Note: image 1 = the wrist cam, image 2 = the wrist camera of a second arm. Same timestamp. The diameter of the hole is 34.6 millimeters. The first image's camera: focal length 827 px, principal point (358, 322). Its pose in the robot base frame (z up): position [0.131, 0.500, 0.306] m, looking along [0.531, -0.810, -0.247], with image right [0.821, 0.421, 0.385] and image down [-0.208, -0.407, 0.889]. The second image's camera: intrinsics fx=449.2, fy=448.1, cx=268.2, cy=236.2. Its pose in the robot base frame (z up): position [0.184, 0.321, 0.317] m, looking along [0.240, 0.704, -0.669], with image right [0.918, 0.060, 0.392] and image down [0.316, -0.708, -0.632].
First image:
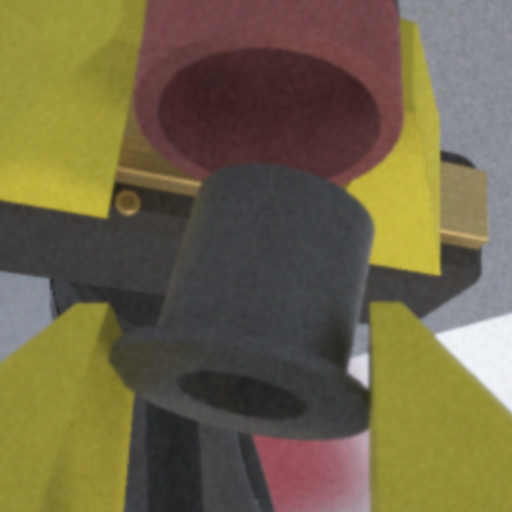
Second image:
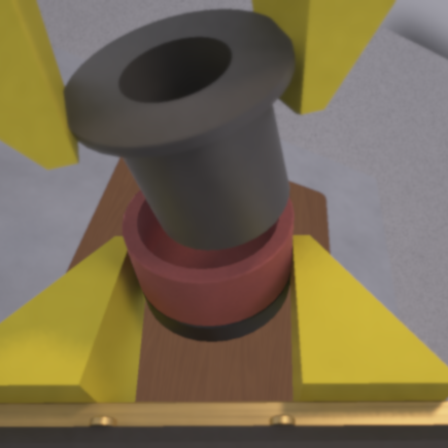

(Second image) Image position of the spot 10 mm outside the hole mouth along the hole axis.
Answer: (204, 182)
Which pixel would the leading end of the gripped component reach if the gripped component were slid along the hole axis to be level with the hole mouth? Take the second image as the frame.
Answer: (227, 233)
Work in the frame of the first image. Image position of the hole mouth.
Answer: (270, 125)
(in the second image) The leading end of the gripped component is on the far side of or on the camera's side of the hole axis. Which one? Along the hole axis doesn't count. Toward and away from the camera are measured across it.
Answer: Camera's side
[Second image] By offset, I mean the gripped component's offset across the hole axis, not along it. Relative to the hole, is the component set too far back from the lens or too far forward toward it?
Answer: Too far forward toward the lens, 7.6 mm.
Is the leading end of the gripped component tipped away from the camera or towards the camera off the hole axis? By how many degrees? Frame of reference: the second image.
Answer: Away, 1 degree
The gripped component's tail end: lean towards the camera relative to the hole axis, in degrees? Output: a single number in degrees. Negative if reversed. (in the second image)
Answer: 1
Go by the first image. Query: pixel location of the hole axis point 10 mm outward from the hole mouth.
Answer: (268, 179)
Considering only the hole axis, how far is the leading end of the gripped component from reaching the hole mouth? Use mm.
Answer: 11.9 mm
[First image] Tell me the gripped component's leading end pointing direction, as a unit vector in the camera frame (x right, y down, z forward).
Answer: [0.17, -0.90, 0.40]
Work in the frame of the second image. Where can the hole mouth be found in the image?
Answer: (208, 213)
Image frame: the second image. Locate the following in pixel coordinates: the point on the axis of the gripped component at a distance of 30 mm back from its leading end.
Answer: (176, 71)
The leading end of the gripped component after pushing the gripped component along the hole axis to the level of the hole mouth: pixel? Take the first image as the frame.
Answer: (288, 155)
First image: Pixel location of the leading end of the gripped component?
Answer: (286, 217)
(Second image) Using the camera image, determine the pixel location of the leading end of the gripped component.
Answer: (223, 196)
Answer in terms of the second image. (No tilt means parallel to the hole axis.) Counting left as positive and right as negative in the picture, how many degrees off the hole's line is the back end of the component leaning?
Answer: 11°
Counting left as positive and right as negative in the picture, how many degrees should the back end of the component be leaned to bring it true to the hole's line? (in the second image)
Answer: -11°
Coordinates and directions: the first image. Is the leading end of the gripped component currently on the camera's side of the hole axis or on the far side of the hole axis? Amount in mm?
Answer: Far side, 7.9 mm
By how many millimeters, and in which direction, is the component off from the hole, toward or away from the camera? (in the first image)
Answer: 7.9 mm away from the camera
